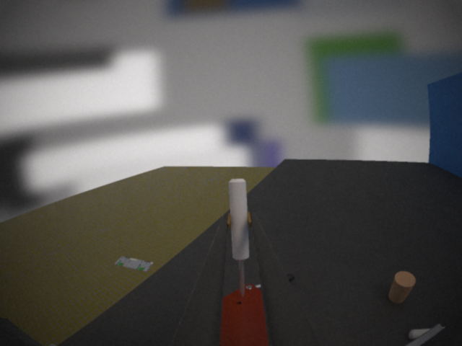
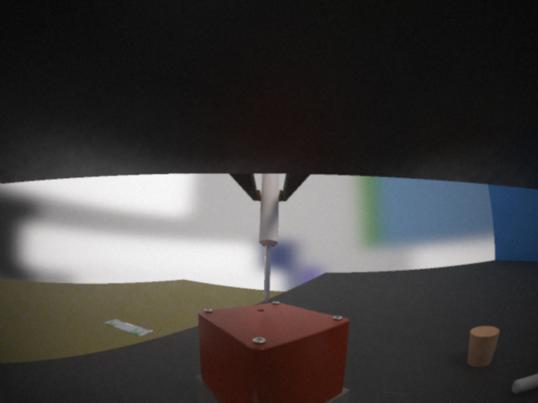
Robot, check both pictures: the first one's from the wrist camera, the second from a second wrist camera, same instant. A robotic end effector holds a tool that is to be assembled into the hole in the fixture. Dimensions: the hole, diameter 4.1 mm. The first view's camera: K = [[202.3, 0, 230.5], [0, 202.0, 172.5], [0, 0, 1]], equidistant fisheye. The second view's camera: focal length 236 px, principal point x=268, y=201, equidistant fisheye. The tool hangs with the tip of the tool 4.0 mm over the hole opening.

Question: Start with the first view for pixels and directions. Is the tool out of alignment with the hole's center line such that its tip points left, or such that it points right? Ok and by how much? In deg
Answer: Left, 1°
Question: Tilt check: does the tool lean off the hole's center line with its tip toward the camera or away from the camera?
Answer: Toward
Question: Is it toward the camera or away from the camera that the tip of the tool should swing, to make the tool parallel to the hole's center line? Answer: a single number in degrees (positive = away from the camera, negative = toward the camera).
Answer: 13
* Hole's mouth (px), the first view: x=239, y=302
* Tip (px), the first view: x=242, y=296
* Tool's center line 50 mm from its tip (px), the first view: x=240, y=242
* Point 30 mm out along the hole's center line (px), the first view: x=236, y=277
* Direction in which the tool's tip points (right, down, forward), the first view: [0.05, 1.00, -0.01]
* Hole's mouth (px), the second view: x=260, y=310
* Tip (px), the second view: x=266, y=303
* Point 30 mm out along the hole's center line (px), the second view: x=261, y=261
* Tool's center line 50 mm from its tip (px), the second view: x=268, y=225
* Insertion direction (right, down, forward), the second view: [-0.01, 0.98, -0.21]
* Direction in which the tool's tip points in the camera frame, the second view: [-0.03, 0.91, -0.42]
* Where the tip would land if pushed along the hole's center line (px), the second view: x=266, y=309
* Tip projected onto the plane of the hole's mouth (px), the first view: x=242, y=300
